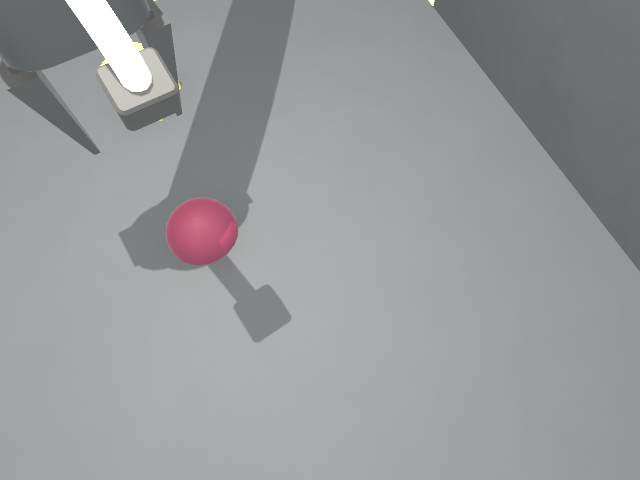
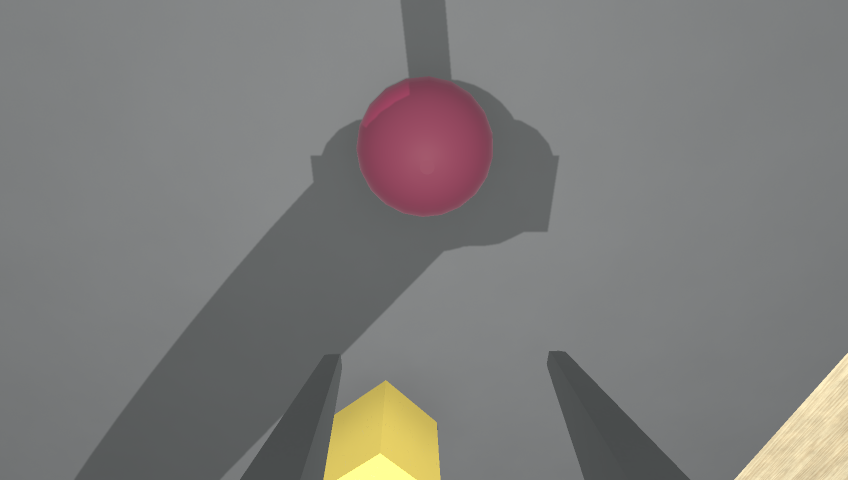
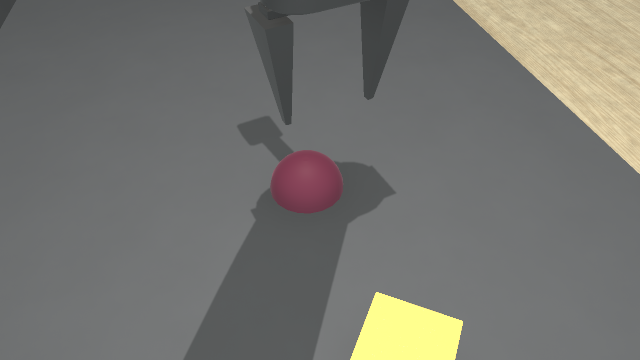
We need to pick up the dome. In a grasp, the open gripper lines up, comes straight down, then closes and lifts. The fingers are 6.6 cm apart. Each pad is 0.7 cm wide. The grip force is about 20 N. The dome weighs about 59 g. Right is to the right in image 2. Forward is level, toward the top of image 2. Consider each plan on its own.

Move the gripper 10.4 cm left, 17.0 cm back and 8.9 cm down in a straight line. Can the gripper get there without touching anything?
No

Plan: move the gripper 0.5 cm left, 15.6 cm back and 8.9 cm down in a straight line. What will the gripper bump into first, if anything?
The cube

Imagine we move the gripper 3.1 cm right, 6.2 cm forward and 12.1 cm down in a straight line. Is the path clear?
No
